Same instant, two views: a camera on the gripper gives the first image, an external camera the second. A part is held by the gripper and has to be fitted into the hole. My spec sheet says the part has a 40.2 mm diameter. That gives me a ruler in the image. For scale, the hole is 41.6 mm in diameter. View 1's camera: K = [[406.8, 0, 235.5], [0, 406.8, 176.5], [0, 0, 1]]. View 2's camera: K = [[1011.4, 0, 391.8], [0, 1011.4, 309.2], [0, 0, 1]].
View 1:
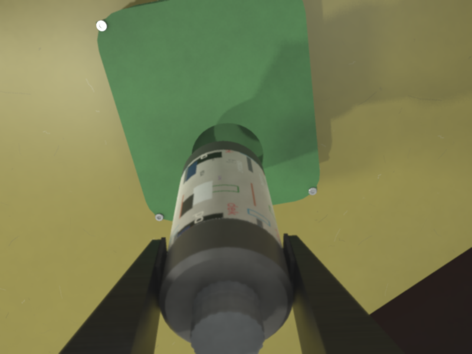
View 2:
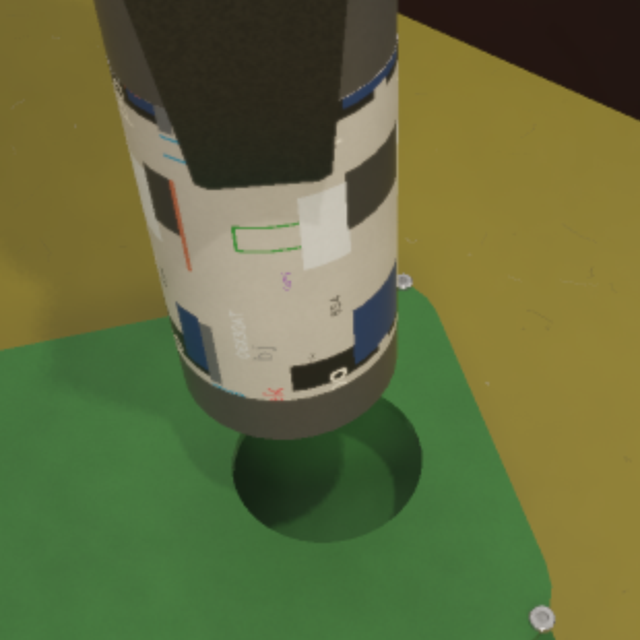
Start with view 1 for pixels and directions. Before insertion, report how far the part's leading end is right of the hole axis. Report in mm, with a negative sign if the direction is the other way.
-2.7

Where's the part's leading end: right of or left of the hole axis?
Left

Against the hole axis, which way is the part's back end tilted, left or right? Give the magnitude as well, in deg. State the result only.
0°

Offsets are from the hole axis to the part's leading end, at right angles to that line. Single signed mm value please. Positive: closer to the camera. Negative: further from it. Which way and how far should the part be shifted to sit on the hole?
-5.4
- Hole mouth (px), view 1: x=227, y=157
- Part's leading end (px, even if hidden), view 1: x=223, y=178
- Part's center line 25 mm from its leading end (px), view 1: x=224, y=203
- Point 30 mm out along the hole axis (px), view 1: x=228, y=180
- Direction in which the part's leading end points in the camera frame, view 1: [-0.04, -0.44, 0.90]
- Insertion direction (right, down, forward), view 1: [-0.04, -0.44, 0.90]
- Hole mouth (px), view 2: x=327, y=458
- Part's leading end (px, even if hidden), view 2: x=291, y=359
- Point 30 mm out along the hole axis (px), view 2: x=320, y=370
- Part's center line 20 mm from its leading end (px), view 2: x=282, y=285
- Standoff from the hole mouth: 37.5 mm
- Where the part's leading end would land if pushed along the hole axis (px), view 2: x=303, y=471
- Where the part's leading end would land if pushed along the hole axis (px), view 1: x=222, y=149
